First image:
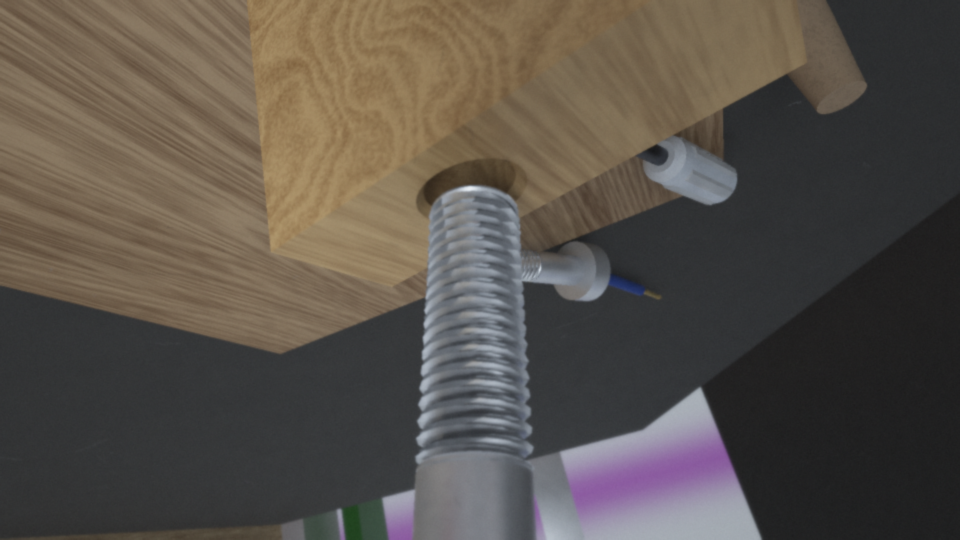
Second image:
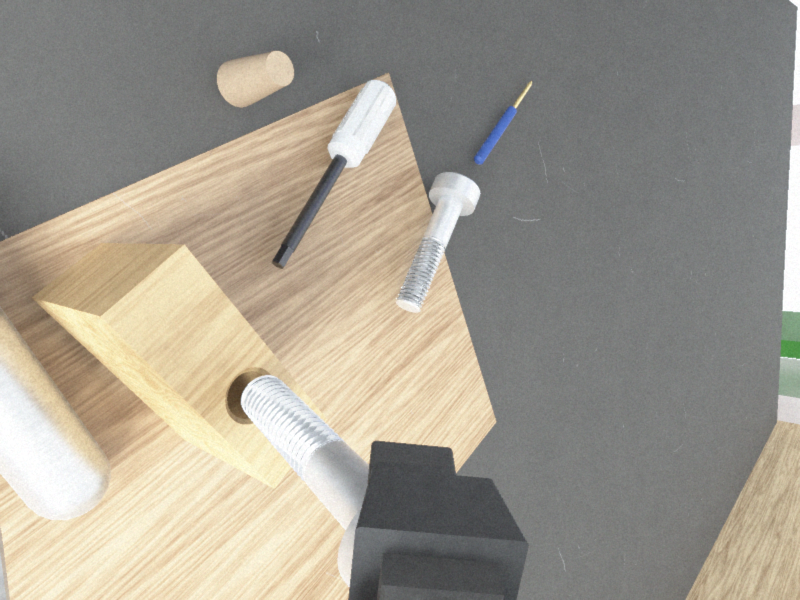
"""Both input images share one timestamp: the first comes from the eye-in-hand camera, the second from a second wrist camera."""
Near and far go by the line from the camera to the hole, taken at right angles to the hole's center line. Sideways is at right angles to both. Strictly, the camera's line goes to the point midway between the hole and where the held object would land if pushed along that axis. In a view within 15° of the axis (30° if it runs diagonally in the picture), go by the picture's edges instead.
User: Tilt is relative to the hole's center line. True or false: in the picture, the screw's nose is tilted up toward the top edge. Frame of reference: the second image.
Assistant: True

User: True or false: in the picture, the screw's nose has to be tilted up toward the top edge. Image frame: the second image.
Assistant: False

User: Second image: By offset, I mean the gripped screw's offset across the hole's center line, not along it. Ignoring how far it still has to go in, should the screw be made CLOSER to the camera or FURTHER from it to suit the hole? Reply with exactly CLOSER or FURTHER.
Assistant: CLOSER

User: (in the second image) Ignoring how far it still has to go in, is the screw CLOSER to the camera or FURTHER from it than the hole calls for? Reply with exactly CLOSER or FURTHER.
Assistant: FURTHER

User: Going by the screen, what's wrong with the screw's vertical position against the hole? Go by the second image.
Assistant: It's high
